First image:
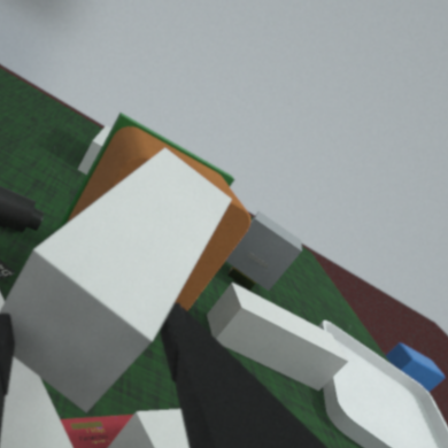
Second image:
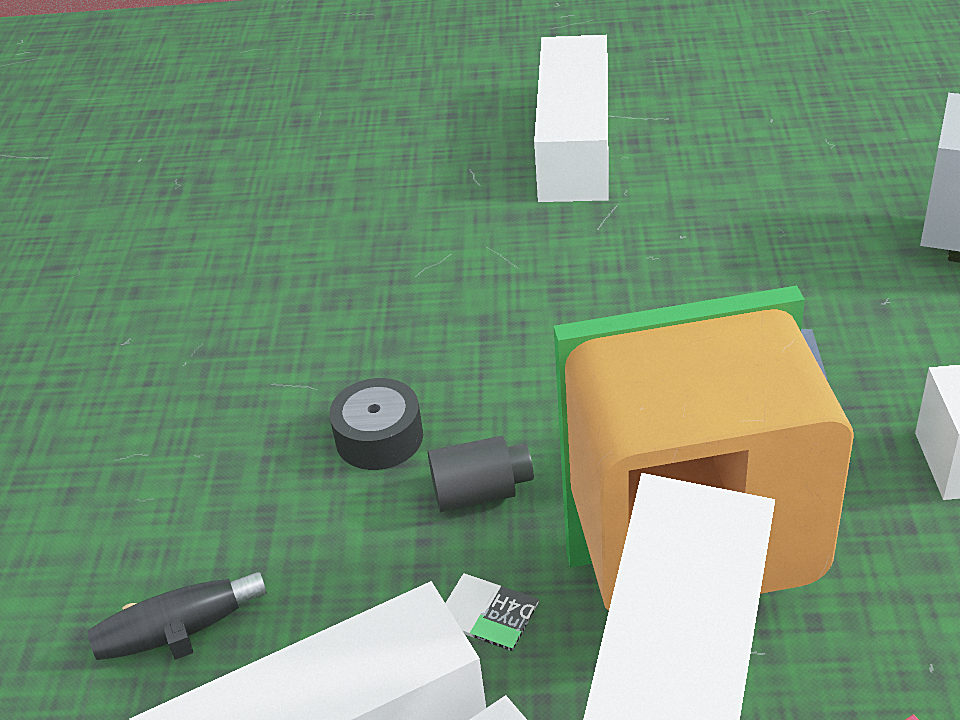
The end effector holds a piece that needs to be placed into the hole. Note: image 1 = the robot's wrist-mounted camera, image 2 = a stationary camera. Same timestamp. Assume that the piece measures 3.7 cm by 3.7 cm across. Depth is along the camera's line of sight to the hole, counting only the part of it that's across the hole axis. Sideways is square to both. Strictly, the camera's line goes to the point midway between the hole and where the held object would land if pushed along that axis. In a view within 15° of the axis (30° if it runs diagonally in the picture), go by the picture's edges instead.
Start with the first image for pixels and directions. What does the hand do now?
Tilt the piece's back end 24° right and 14° away from the camera, pivoting on its leading end. Shift the piece 12.3 mm left and 12.6 mm away from the camera. Then guide it straight in.

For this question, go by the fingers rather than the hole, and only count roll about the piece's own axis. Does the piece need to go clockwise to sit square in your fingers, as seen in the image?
No

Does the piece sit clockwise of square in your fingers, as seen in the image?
Yes
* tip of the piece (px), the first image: [175, 204]
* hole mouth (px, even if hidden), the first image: [152, 216]
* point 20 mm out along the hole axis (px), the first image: [159, 233]
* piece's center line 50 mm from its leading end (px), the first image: [138, 248]
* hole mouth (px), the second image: [687, 501]
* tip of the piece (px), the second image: [702, 519]
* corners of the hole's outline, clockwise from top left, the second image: [628, 470], [748, 449], [742, 530], [628, 550]
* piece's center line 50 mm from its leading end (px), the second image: [671, 679]
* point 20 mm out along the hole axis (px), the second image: [705, 550]
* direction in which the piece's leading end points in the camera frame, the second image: [0.27, -0.78, 0.57]
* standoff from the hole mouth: 22.5 mm
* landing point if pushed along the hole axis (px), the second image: [681, 463]
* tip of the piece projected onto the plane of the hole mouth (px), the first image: [167, 186]
